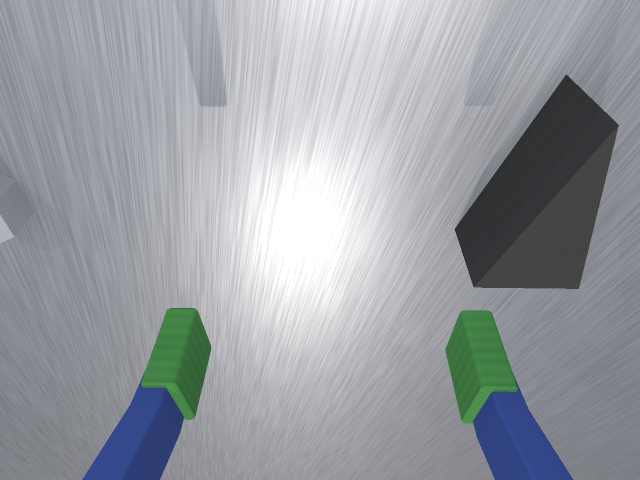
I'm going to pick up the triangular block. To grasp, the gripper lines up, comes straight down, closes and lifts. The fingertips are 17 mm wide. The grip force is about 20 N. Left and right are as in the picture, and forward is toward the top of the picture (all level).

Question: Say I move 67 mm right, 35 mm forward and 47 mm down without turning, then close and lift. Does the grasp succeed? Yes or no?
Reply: Yes

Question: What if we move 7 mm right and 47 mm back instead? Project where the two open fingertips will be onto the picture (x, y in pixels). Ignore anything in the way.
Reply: (252, 403) and (441, 405)

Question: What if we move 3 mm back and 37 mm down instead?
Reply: (231, 240) and (426, 241)

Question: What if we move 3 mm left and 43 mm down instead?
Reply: (225, 223) and (417, 224)

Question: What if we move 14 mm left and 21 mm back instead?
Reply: (174, 366) and (389, 368)

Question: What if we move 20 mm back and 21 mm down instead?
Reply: (230, 307) and (424, 309)

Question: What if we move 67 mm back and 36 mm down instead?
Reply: (252, 342) and (400, 344)

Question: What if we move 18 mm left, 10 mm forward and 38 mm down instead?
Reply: (169, 210) and (376, 211)

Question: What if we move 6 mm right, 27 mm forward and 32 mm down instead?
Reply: (232, 181) and (470, 181)
